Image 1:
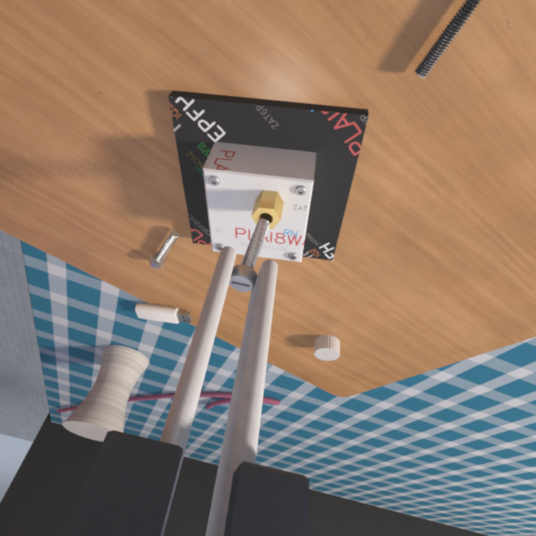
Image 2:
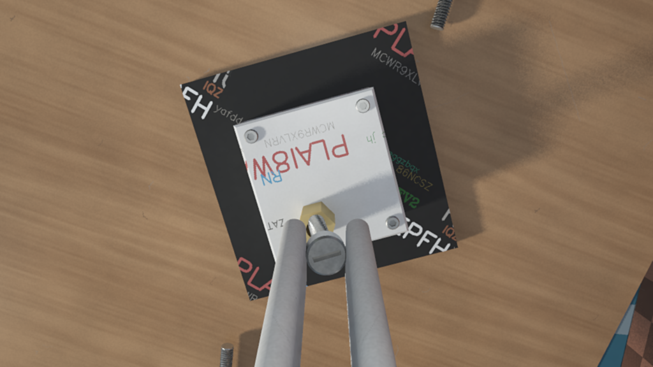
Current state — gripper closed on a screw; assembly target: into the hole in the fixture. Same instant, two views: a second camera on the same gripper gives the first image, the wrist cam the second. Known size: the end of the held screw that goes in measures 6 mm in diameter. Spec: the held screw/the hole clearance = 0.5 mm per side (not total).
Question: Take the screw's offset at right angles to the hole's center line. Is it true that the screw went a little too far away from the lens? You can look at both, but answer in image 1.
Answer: Yes
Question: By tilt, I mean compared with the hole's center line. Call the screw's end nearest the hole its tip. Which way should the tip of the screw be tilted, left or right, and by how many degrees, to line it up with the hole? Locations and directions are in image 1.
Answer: Left, 6 degrees
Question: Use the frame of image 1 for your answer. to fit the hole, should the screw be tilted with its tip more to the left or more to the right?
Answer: left
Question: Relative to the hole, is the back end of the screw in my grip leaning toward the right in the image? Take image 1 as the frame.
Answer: No
